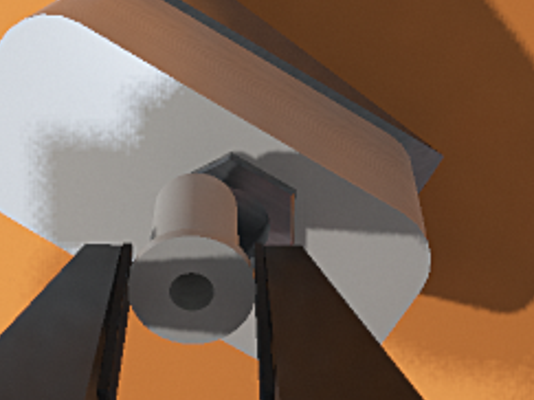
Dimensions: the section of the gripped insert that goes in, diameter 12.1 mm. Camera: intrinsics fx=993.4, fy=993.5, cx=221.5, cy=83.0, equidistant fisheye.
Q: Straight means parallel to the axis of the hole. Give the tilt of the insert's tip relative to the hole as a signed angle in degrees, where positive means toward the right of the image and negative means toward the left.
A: -8°
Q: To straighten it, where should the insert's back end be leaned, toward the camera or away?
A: It should be leaned toward the camera.
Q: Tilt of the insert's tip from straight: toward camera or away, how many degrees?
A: Toward, 4°
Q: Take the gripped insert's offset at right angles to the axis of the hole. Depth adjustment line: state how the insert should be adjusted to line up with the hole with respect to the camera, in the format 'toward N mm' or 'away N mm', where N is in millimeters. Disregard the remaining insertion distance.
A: away 4 mm
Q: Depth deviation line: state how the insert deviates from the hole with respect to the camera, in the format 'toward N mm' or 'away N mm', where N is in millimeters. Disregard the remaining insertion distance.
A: toward 4 mm
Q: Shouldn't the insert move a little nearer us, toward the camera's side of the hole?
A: No
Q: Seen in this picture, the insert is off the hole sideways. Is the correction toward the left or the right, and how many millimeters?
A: Toward the right, 6 mm
